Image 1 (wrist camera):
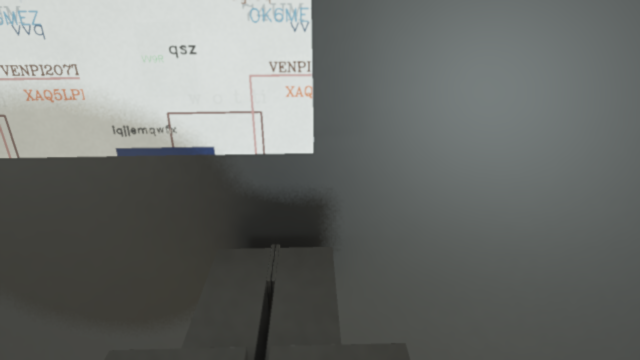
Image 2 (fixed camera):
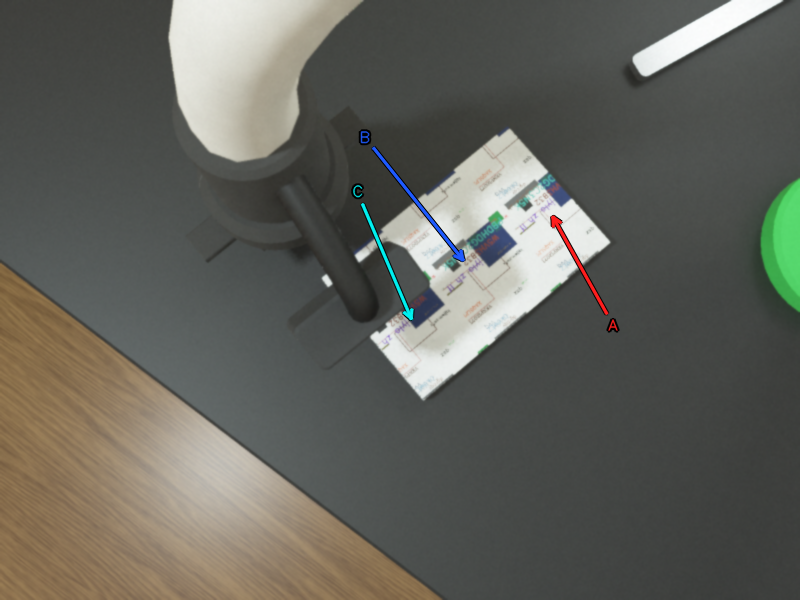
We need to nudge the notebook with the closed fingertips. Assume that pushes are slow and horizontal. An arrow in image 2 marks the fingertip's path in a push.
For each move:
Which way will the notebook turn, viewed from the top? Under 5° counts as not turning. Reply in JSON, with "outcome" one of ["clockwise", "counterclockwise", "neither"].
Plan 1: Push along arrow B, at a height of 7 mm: {"outcome": "neither"}
